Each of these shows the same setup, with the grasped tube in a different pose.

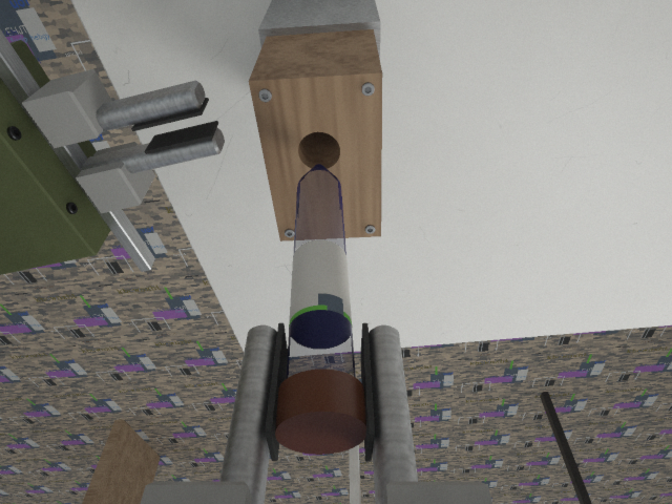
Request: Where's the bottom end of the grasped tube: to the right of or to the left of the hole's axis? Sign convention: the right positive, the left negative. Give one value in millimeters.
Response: 0.4
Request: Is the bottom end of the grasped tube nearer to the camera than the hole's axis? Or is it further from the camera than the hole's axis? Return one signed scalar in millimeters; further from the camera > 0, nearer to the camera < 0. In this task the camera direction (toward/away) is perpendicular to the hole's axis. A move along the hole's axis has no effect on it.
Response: 2.7
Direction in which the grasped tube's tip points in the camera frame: [-0.04, -0.67, 0.74]

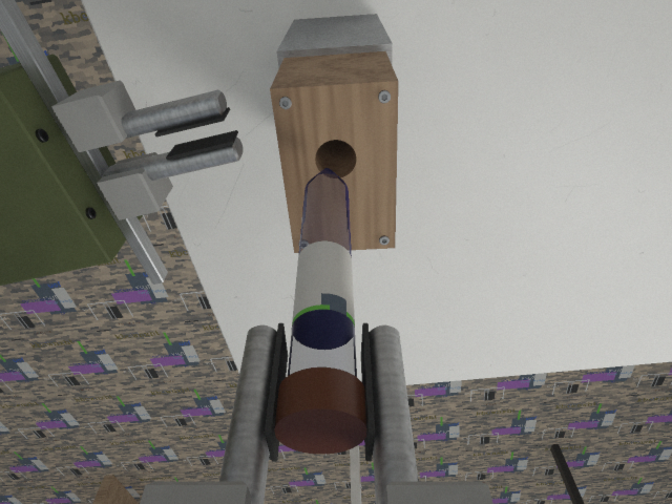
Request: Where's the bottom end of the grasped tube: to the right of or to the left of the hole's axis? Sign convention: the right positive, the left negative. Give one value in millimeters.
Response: -3.5
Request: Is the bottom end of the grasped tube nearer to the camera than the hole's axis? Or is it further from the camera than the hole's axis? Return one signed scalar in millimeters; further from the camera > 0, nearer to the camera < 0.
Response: 1.3
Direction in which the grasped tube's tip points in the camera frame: [-0.01, -0.66, 0.75]

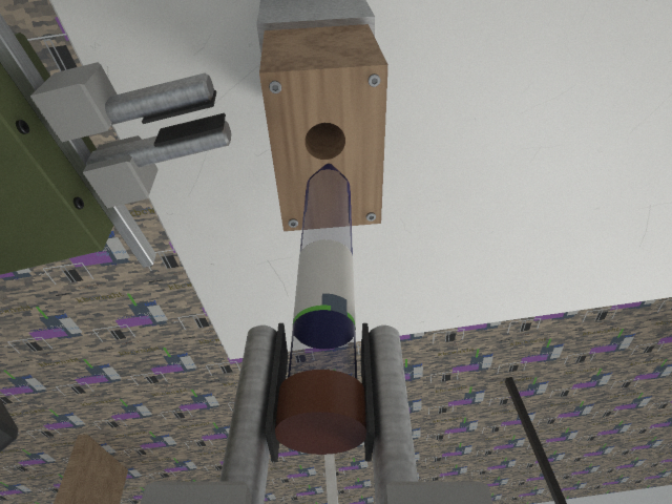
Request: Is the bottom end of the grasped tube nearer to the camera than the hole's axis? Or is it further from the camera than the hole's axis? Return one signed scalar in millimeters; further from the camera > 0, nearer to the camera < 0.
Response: 2.2
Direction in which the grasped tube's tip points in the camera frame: [0.00, -0.68, 0.74]

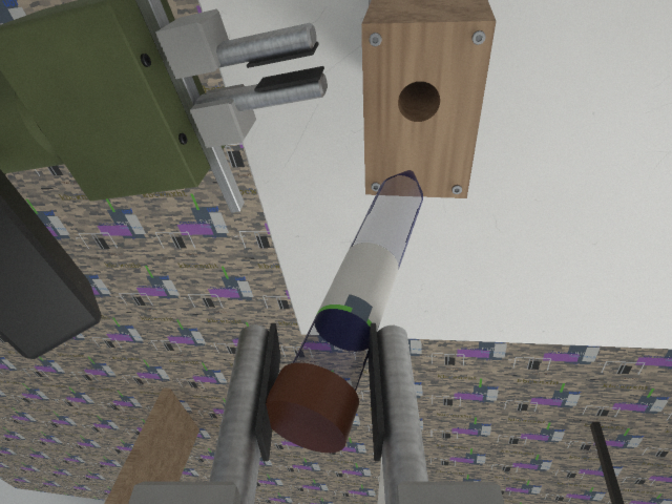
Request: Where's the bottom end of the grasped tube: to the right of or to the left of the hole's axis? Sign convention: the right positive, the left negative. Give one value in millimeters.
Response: -2.1
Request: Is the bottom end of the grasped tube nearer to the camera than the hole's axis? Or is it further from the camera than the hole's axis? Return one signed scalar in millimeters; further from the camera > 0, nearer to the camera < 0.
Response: 16.9
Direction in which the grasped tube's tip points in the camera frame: [0.33, -0.64, 0.70]

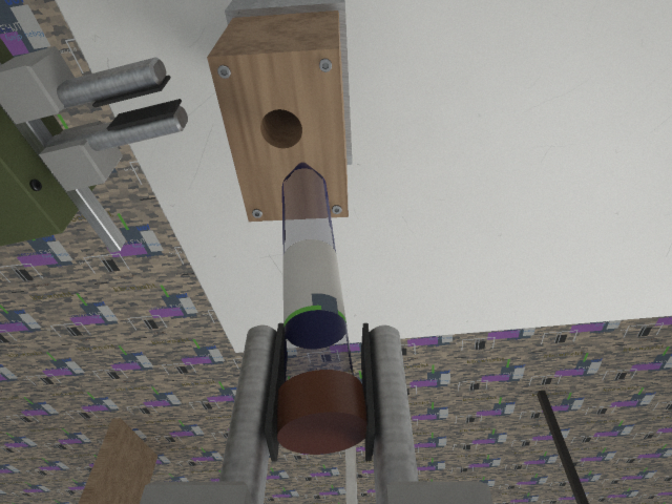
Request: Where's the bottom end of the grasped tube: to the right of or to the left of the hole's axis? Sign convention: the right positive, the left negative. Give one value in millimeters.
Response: 11.0
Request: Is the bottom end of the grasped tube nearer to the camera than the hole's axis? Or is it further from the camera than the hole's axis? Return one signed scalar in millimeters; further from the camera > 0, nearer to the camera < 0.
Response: 5.4
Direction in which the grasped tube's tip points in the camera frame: [-0.10, -0.68, 0.73]

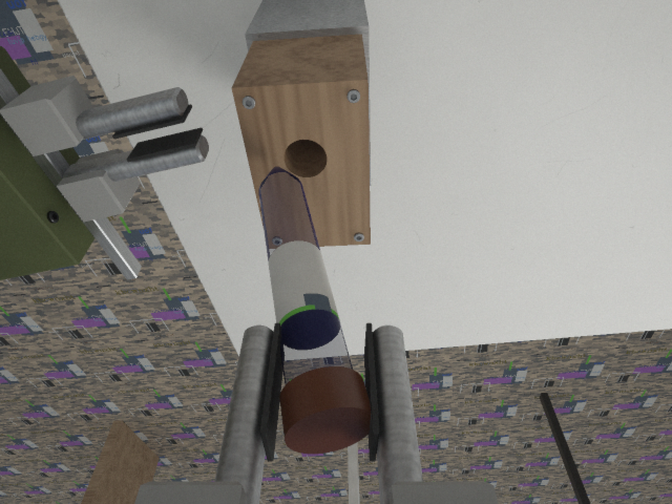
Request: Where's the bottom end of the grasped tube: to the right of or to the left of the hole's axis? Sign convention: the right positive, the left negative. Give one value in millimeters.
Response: -10.7
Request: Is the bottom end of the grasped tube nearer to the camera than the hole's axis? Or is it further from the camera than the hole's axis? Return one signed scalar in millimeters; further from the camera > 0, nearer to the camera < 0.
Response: 4.4
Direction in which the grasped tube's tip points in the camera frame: [-0.21, -0.66, 0.72]

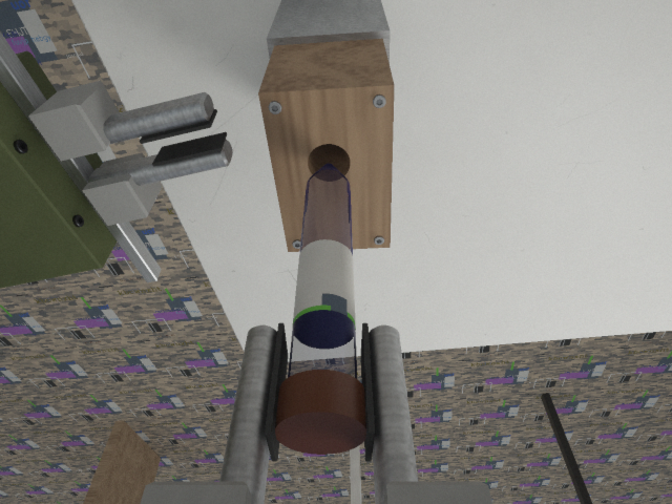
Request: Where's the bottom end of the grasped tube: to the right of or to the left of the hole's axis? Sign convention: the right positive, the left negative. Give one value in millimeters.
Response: 0.0
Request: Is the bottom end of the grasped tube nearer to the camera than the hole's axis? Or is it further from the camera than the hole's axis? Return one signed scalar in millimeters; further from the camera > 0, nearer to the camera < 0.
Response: 0.0
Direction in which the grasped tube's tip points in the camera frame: [0.00, -0.68, 0.74]

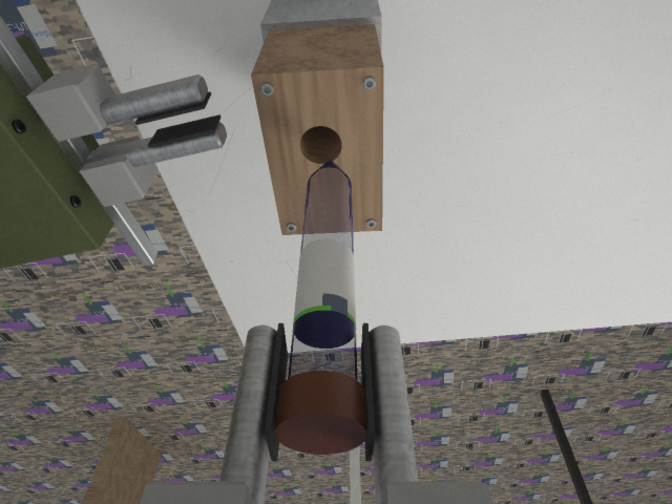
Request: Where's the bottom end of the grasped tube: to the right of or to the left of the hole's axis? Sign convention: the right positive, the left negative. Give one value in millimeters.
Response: 4.2
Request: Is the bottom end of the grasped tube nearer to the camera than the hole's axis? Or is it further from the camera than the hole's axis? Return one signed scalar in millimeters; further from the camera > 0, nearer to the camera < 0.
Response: 2.2
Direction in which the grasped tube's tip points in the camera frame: [0.01, -0.69, 0.73]
